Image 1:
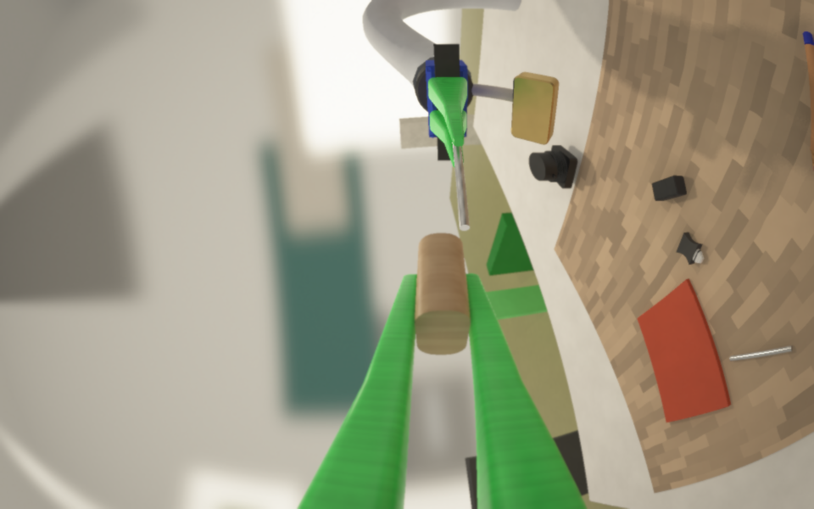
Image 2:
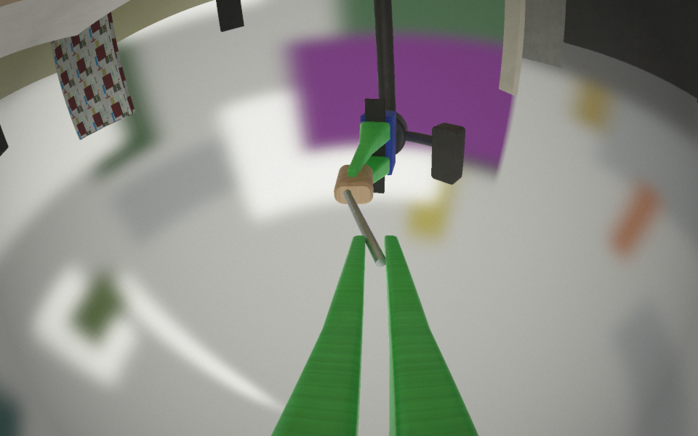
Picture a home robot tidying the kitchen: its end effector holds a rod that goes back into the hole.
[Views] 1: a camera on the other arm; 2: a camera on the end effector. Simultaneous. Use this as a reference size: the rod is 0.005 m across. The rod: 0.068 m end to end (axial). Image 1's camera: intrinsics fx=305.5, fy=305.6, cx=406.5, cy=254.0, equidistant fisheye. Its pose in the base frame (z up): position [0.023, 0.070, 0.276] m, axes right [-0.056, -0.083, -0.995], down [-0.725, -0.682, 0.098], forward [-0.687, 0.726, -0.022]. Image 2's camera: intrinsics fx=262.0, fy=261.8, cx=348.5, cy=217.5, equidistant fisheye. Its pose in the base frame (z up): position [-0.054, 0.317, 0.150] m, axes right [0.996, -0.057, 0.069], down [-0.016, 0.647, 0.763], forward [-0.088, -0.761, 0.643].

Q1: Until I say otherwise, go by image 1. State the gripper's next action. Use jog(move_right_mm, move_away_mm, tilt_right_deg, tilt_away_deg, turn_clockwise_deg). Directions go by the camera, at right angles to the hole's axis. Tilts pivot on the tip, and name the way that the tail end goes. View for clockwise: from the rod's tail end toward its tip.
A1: jog(-10.8, 0.5, -2, 16, 0)
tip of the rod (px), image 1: (464,227)
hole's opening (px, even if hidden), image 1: (443,262)
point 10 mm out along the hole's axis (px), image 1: (443,247)
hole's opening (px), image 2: (347,192)
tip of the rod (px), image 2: (346,193)
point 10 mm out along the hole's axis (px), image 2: (346,199)
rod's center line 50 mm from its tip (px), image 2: (369,238)
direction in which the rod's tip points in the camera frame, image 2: [-0.22, -0.51, 0.83]
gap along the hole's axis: 22 mm
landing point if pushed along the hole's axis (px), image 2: (349,179)
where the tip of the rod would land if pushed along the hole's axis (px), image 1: (468,260)
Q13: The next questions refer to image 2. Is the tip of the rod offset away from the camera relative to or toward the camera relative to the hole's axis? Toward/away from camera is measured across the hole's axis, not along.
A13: toward
